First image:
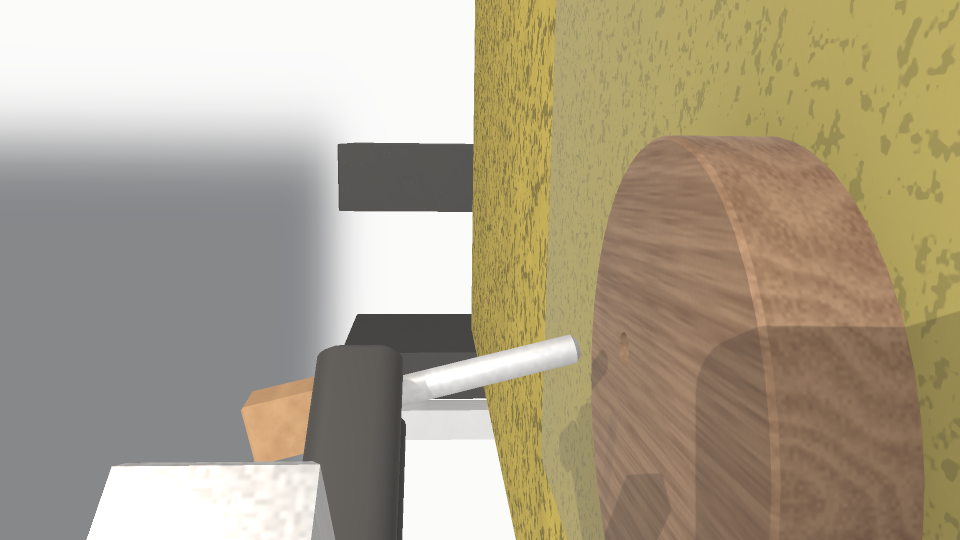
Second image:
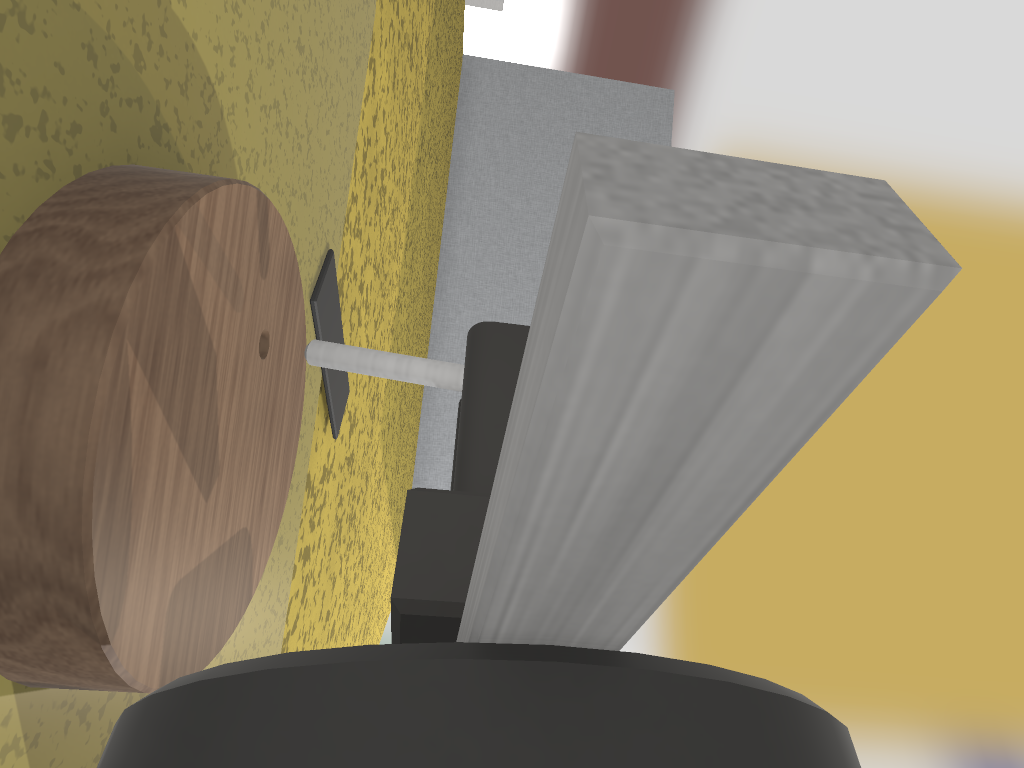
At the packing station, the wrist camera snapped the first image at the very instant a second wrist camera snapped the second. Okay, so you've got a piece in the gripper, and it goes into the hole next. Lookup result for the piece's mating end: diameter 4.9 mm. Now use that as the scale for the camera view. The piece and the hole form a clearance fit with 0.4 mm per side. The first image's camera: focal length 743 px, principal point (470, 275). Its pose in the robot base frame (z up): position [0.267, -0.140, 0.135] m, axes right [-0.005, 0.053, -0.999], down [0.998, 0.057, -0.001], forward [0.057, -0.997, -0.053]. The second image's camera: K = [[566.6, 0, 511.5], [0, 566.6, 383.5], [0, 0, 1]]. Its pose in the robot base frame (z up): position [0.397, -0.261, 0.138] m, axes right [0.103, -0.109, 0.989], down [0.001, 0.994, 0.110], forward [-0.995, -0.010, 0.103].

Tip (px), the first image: (577, 347)
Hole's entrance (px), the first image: (623, 348)
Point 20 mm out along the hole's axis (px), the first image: (506, 349)
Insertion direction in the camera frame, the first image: [1.00, 0.00, 0.05]
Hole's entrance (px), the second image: (264, 344)
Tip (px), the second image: (308, 351)
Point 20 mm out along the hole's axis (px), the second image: (372, 356)
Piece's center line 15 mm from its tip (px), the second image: (384, 364)
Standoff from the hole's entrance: 8 mm
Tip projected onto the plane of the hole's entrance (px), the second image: (264, 346)
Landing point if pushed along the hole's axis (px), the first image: (624, 347)

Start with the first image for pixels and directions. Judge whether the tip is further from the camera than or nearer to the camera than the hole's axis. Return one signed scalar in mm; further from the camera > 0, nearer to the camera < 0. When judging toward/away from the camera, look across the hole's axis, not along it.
0

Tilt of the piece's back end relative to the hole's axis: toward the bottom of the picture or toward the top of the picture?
Down

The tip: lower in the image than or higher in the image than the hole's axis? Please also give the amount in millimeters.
0 mm

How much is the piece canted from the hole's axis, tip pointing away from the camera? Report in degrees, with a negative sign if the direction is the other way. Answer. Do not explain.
2

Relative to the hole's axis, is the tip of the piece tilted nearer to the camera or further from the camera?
Further

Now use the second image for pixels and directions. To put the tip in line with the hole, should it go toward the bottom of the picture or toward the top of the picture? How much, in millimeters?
0 mm
